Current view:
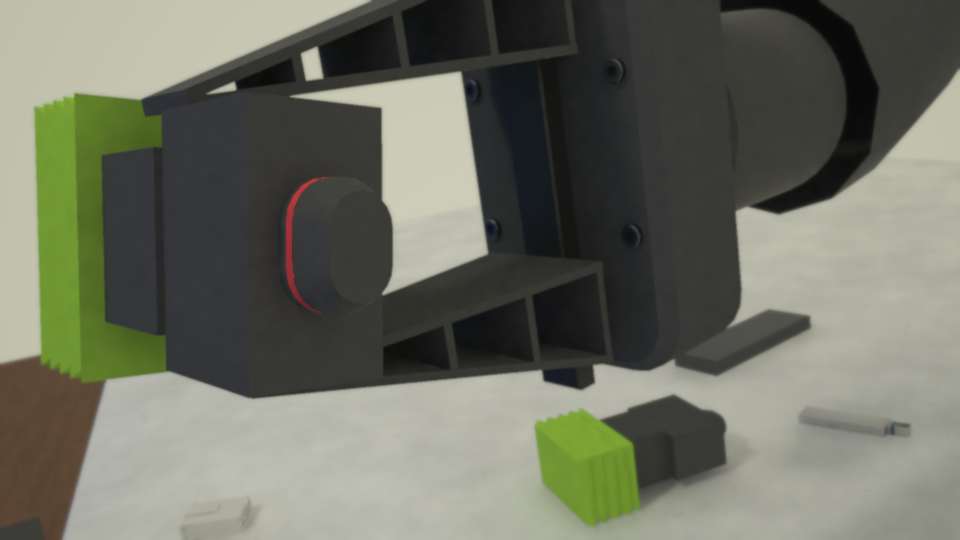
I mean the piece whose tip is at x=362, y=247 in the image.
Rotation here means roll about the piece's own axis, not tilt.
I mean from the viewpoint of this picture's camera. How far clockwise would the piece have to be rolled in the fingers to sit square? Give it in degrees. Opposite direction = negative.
-13

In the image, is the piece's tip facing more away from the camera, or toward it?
Toward
